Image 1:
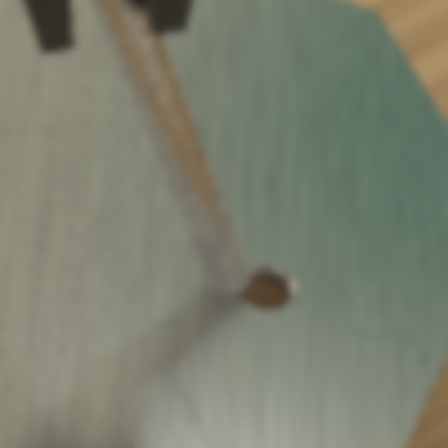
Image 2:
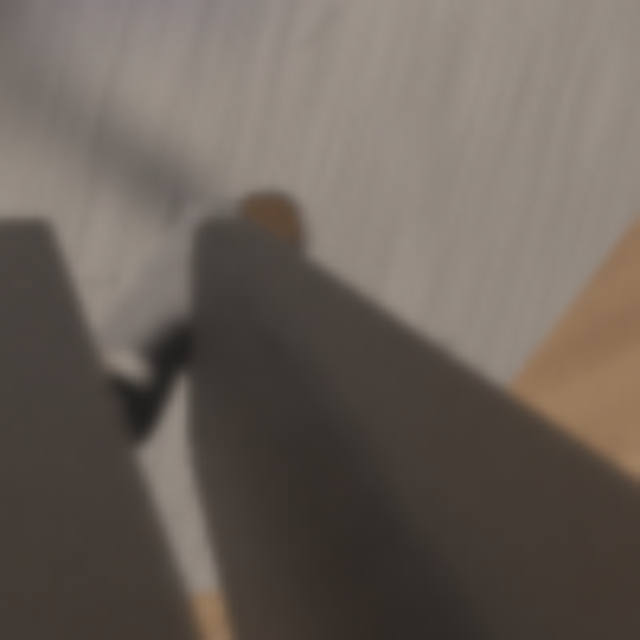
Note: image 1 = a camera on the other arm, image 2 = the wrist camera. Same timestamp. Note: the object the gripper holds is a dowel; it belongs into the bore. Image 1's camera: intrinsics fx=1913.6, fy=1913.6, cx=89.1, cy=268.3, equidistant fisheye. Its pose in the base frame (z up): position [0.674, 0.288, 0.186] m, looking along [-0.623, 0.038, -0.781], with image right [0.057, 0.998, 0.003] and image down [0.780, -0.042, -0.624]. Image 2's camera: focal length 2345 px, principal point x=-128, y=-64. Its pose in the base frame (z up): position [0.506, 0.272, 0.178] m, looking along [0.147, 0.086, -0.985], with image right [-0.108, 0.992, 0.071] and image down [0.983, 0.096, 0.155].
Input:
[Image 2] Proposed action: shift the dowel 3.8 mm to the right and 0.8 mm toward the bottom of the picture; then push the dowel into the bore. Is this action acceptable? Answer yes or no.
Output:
No. Swing the dowel's tail end 17° to the right and 7° toward the bottom of the picture, pivoting on its tip. Then make that move, and guide it straight in.
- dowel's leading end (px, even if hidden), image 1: x=232, y=281
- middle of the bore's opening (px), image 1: x=267, y=287
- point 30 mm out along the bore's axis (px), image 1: x=290, y=97
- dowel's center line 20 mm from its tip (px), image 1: x=181, y=153
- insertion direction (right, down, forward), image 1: [0.00, 0.62, 0.78]
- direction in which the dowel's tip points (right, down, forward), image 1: [0.31, 0.65, 0.69]
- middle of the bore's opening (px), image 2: x=266, y=234
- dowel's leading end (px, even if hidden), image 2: x=215, y=227
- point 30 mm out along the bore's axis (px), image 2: x=391, y=381
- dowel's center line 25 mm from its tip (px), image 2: x=178, y=289
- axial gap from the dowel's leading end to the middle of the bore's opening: 0.8 mm
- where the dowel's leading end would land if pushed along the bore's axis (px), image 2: x=213, y=224
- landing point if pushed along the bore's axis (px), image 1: x=231, y=286
